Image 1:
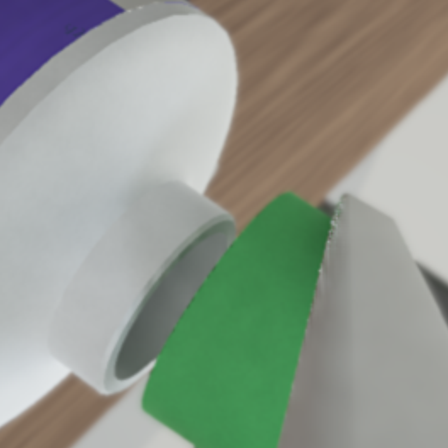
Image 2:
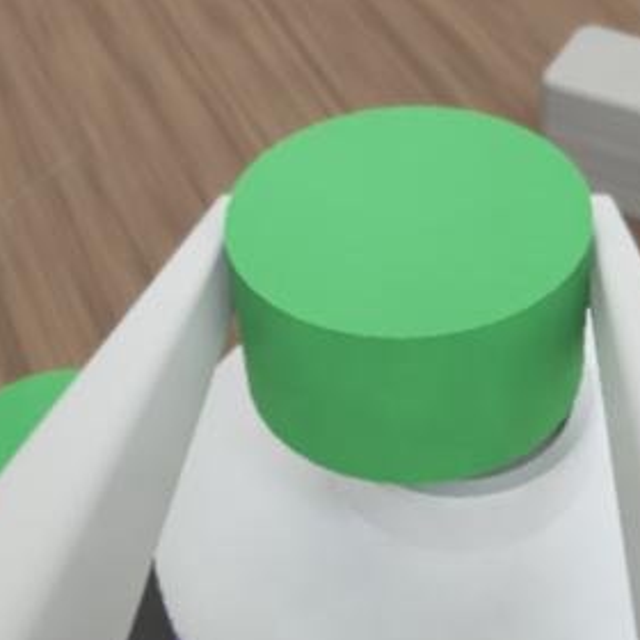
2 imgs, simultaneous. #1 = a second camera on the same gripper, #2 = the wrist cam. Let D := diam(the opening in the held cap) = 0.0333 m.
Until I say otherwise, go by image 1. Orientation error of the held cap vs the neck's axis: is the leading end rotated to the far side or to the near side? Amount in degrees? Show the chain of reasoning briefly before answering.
If it were straight, the held cap would be seen about 78° from end-on
It's seen about 81° from end-on
Its rear end leans 81 - 78 = 3° to the far side, so its leading end points to the near side
=> near side, 3°

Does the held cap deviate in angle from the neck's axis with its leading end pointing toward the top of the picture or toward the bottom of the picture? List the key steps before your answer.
Leading end at (218, 301)
10 mm back along its center line: (277, 340)
If it were straight, that would be at (276, 341)
The difference has a component of 2.1 px toward the top of the picture
At about 7.13 px/mm, that's 2.1 / 7.13 = 0.3 mm
Its rear end leans asin(0.3 / 10) = 2° that way, so its leading end points toward the bottom of the picture
=> down

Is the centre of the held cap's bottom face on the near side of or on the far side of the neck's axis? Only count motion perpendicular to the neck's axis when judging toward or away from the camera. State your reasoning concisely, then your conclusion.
Image 1: leading end at (218, 301), neck at (173, 307)
Image 2: leading end at (416, 355), neck at (461, 387)
Let g be the gap along the axis, d the offset away from image 1's camera, and s the offset downward in image 1
s ≈ -4.5 mm
In image 1 it looks 4.7 mm out along the axis: 0.97 g + 0.25 d = 4.7
In image 2 it looks 3.6 mm out along the axis: 0.65 g + 0.68 d - 0.34 s = 3.6
Solving: g = 5.4 mm, d = -2.1 mm
=> near side

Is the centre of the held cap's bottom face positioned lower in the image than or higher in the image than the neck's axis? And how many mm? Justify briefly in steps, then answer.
Leading end at (218, 301), neck at (173, 307)
Gap along the axis ≈ 5.4 mm
Pushed straight on, it lands at (188, 279)
Its miss has a component of 31.6 px toward the top of the picture
Scale that way ≈ 7.03 px/mm
Offset = 31.6 / 7.03 = 4.5 mm
=> higher, 4.5 mm

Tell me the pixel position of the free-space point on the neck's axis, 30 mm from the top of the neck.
(343, 428)

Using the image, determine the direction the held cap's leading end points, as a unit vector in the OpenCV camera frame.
[-0.83, -0.55, 0.05]

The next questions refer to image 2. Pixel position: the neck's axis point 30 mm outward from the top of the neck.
(457, 187)

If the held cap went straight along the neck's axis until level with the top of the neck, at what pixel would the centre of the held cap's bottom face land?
(417, 386)
